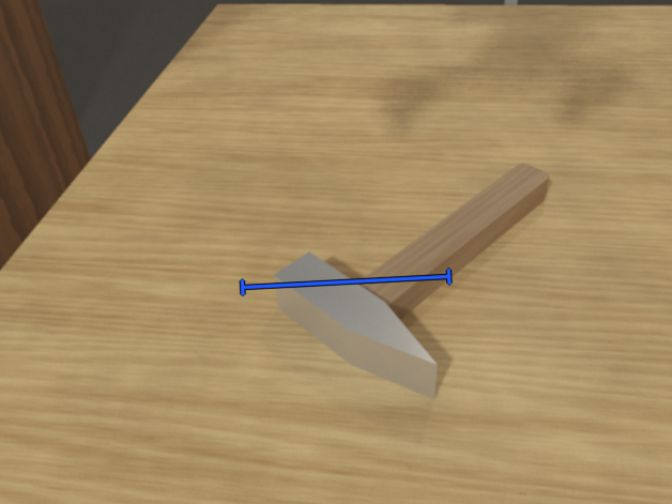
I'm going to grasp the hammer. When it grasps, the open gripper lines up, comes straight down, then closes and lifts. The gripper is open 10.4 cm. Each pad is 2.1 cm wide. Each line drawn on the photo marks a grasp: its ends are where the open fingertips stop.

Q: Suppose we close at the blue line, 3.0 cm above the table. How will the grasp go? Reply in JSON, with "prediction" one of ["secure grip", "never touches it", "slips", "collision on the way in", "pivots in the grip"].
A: {"prediction": "never touches it"}
